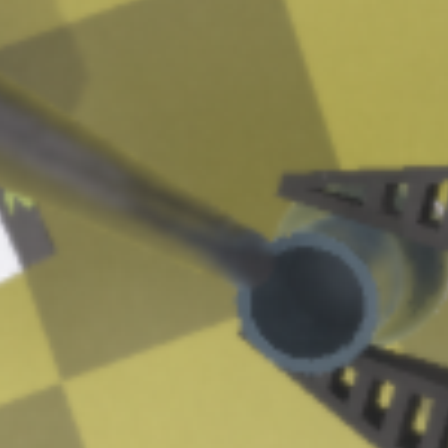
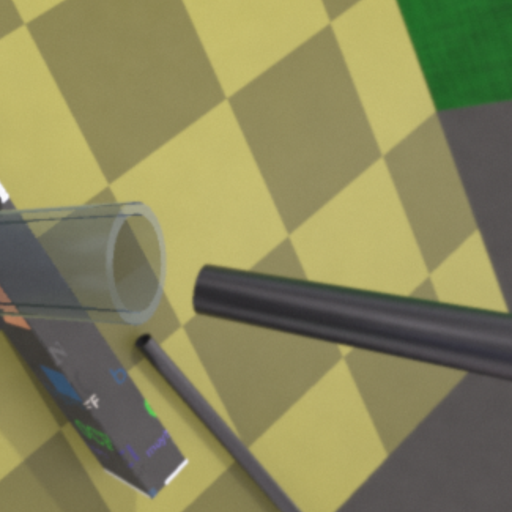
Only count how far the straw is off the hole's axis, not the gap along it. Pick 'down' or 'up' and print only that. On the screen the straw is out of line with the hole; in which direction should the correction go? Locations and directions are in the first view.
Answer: down

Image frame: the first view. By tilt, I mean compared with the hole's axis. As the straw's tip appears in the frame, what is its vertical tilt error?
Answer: Tip tilted down

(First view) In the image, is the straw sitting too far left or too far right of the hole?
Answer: Left

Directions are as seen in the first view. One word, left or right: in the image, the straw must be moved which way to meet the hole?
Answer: right
